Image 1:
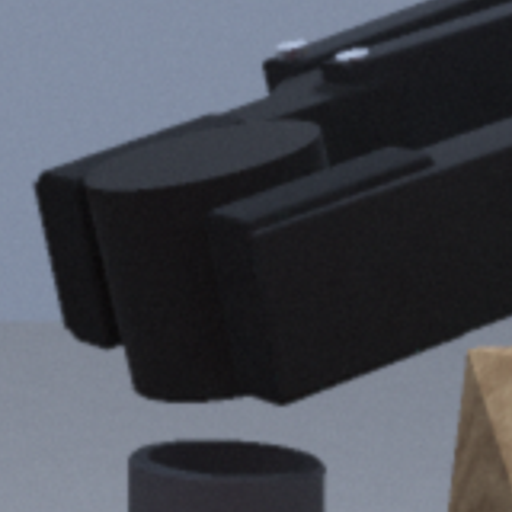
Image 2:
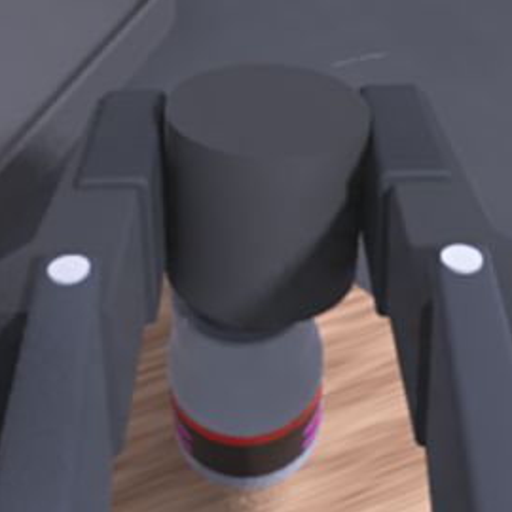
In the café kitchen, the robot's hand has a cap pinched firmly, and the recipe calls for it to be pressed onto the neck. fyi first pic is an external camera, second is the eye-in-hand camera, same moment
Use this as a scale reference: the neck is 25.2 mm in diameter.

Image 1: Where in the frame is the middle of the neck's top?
(226, 458)
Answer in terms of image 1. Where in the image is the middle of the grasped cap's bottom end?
(250, 363)
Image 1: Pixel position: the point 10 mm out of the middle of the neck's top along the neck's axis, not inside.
(228, 382)
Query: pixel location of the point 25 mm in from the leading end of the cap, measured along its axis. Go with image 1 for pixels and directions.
(207, 180)
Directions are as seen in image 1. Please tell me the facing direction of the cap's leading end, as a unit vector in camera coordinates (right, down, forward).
[0.24, 0.96, 0.12]
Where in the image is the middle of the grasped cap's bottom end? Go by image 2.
(261, 263)
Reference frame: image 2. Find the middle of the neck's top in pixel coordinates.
(242, 282)
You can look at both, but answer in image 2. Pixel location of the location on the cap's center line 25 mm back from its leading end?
(267, 126)
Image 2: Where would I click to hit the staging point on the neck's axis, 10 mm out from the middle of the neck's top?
(240, 244)
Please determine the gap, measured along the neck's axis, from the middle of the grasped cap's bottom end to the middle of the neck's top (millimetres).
11.5 mm
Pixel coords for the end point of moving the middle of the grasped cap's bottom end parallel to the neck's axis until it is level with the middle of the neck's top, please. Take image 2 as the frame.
(262, 308)
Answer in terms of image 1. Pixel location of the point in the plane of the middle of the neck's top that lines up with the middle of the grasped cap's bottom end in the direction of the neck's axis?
(247, 450)
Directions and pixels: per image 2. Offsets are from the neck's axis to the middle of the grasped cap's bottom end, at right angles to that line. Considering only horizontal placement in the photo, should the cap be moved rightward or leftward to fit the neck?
It should be moved leftward.
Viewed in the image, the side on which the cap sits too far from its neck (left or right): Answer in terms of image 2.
Right
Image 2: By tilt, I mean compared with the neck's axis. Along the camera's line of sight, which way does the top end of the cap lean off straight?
Away from the camera
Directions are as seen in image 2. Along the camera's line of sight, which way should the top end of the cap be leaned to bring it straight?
Toward the camera
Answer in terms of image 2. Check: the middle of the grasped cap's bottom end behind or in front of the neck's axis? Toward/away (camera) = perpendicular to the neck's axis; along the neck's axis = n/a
in front
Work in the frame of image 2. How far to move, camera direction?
5.5 mm away from the camera.
